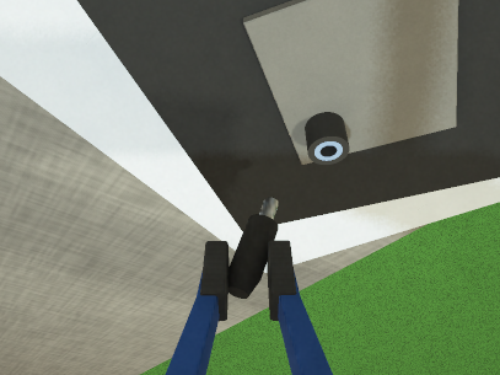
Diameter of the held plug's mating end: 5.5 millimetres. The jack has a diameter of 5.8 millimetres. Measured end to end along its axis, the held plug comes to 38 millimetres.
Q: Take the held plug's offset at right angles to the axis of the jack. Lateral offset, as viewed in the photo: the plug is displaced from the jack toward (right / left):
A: Left
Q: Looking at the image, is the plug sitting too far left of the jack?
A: Yes
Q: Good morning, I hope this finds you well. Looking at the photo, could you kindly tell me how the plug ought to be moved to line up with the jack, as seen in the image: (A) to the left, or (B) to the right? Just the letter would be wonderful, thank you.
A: B
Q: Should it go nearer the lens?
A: Yes
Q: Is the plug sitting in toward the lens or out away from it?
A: out
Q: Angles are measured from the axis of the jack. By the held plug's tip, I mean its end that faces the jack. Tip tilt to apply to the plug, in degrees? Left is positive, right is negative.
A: +19°
